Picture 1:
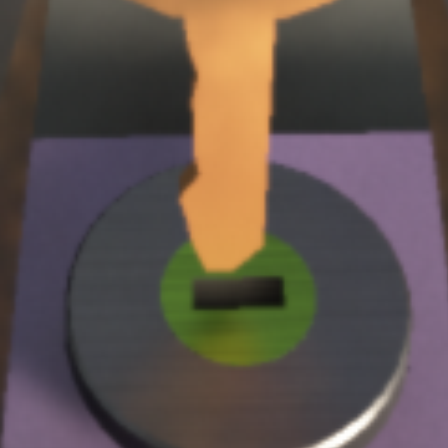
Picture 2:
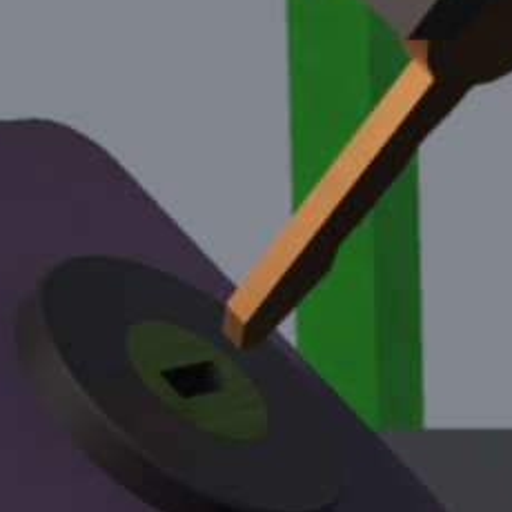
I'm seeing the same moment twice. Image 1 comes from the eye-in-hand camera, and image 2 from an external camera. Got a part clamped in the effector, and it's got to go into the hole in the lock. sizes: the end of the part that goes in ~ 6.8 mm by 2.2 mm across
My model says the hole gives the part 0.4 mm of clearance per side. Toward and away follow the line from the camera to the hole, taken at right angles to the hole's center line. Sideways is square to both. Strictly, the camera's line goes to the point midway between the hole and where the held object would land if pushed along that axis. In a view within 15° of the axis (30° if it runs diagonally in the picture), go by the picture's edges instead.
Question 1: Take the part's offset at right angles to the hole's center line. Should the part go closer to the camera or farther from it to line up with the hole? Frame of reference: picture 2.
Closer

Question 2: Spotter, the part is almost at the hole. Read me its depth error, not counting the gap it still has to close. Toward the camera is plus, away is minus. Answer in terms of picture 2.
-1.5 mm
